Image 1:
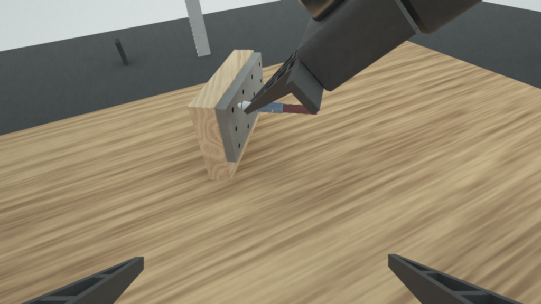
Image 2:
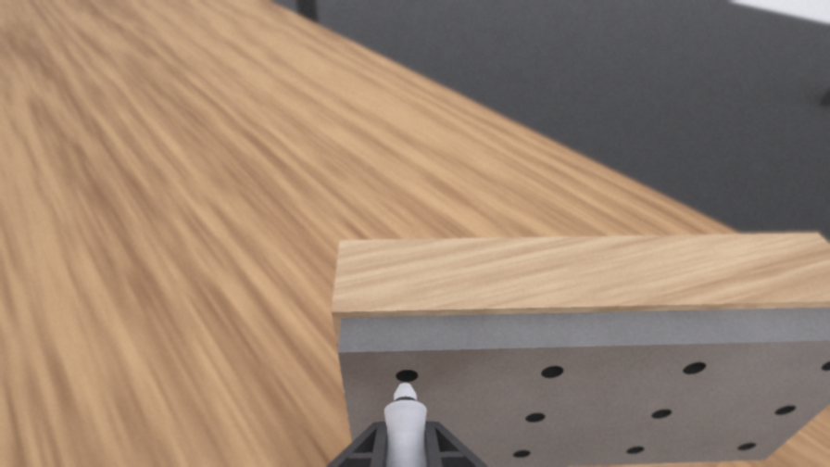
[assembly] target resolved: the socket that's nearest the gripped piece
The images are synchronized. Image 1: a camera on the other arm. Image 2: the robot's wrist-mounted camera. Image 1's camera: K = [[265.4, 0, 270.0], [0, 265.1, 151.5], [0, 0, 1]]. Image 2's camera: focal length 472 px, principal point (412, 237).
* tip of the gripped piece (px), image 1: (238, 105)
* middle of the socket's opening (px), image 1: (232, 110)
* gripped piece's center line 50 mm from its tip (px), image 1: (293, 108)
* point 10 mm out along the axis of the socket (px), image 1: (243, 110)
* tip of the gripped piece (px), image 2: (404, 386)
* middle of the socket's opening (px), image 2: (407, 375)
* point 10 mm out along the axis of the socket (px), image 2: (408, 417)
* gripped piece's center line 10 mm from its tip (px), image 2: (405, 432)
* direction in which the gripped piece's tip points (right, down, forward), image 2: [-0.03, -0.66, 0.75]
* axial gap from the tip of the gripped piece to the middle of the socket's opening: 6.2 mm
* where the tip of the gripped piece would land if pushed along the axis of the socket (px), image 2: (404, 361)
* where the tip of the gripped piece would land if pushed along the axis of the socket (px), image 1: (231, 104)
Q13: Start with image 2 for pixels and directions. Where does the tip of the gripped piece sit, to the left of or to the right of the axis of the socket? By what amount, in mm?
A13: left, 0.5 mm
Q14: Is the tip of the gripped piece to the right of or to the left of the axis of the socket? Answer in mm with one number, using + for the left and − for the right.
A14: 0.5
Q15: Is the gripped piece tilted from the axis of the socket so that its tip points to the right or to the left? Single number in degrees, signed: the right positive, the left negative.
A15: 0.4
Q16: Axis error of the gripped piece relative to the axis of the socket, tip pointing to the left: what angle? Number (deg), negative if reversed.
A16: -0.4
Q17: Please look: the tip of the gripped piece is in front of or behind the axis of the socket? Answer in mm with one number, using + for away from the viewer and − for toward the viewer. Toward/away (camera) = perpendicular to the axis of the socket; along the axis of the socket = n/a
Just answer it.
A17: -5.9
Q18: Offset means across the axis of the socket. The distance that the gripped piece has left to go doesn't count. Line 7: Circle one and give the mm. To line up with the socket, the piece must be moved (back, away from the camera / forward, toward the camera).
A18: Back, away from the camera, 5.9 mm
